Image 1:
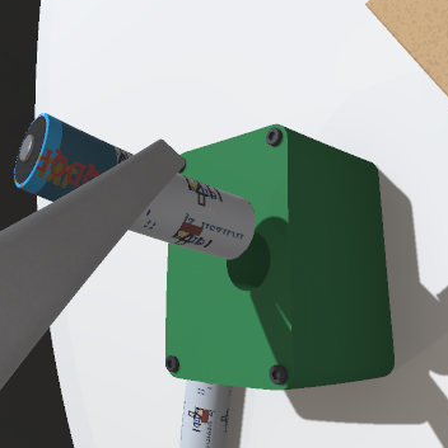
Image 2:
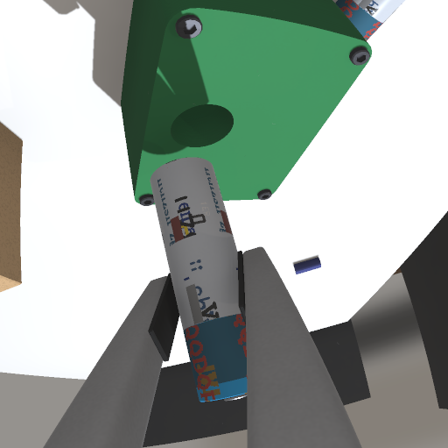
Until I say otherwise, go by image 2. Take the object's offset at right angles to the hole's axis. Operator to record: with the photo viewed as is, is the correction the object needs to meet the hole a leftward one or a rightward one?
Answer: Rightward
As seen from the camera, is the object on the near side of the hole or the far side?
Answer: far
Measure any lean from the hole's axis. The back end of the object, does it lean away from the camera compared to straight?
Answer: Yes
